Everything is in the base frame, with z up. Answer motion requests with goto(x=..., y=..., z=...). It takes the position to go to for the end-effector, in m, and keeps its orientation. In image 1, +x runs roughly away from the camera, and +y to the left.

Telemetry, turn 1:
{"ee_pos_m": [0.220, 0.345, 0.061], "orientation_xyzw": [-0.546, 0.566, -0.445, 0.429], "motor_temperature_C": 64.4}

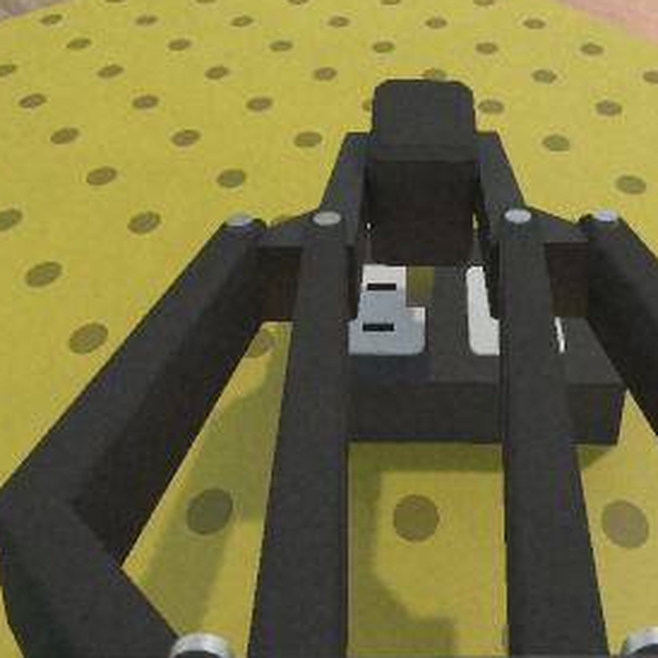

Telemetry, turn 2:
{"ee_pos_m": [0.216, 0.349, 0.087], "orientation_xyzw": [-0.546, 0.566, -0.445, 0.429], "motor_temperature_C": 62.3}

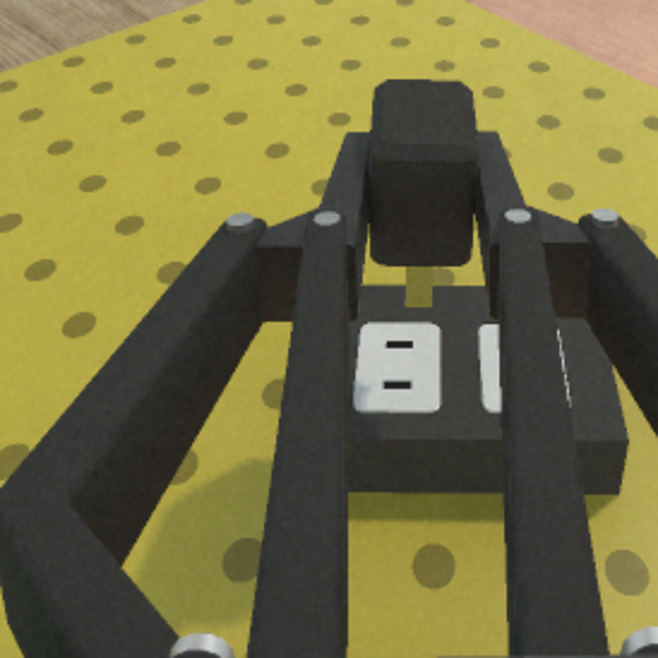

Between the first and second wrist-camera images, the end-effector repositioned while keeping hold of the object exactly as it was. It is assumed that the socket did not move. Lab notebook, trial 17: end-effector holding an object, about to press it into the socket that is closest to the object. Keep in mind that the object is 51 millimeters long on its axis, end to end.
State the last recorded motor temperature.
62.3 C
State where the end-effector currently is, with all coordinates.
[0.216, 0.349, 0.087]
